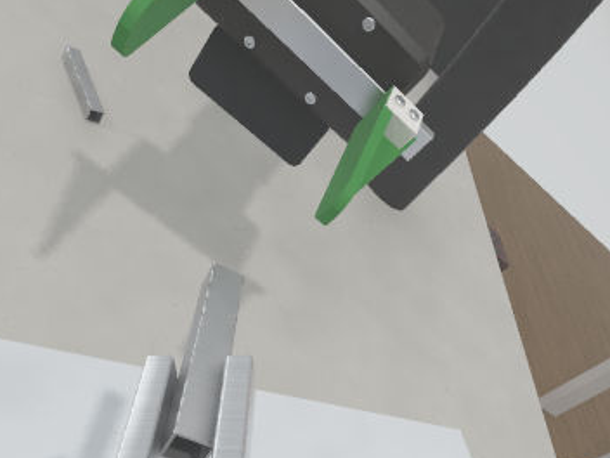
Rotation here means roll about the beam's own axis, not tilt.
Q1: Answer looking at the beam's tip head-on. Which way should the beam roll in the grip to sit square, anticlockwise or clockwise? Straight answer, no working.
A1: clockwise
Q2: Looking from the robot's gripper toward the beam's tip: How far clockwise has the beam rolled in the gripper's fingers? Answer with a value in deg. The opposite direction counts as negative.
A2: 30
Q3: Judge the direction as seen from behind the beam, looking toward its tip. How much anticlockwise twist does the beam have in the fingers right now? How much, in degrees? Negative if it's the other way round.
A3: -30
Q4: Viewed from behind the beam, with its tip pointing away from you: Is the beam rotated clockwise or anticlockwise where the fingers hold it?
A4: clockwise
